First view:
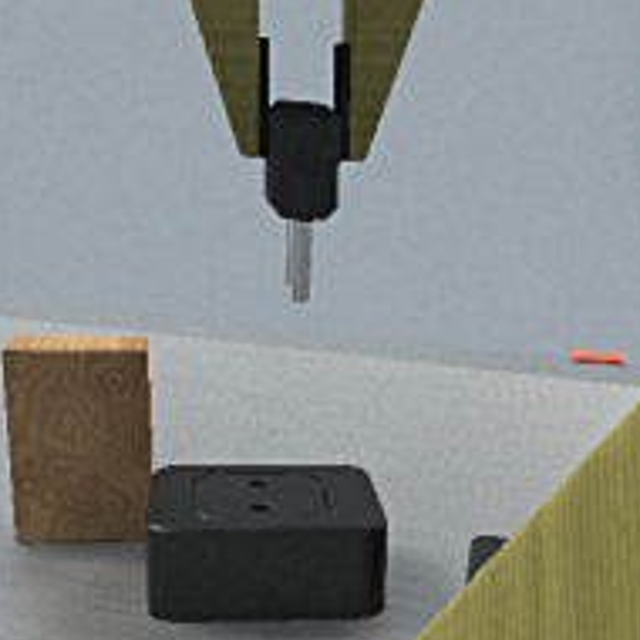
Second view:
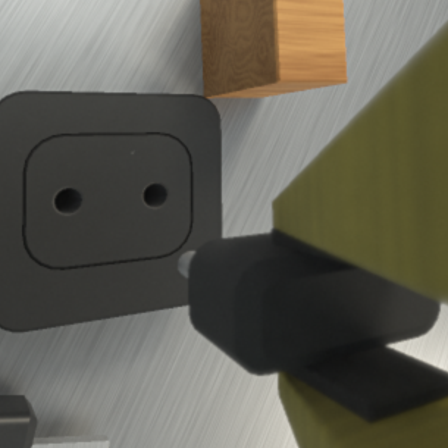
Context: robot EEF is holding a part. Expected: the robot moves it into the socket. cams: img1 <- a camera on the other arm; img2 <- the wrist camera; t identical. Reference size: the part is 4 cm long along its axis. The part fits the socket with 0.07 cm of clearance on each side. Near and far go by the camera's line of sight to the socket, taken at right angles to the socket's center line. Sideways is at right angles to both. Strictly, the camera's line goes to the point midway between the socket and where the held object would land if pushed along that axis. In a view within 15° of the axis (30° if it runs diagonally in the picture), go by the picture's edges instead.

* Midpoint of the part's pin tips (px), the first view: (297, 293)
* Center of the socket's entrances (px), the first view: (259, 494)
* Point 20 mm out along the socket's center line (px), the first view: (258, 407)
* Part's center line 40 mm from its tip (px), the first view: (302, 103)
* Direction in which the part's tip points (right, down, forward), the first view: [-0.08, 0.93, 0.36]
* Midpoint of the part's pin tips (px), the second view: (240, 256)
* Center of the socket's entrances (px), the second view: (113, 198)
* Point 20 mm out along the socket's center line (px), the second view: (136, 203)
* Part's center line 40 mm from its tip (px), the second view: (356, 304)
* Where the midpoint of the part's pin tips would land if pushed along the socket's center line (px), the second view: (168, 232)
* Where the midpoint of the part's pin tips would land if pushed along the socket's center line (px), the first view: (296, 479)
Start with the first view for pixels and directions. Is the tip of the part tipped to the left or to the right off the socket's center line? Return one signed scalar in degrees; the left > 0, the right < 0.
+1
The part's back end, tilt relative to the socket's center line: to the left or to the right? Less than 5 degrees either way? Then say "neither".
neither
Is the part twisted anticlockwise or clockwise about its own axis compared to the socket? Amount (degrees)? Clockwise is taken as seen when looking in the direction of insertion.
Anticlockwise, 1 degree
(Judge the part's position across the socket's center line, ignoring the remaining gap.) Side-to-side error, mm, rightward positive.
8.4 mm
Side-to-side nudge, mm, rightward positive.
-8.4 mm
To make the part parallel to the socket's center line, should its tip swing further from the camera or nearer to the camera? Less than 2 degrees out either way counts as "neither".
neither
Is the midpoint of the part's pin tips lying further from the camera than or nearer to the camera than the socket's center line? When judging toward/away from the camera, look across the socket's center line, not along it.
Further
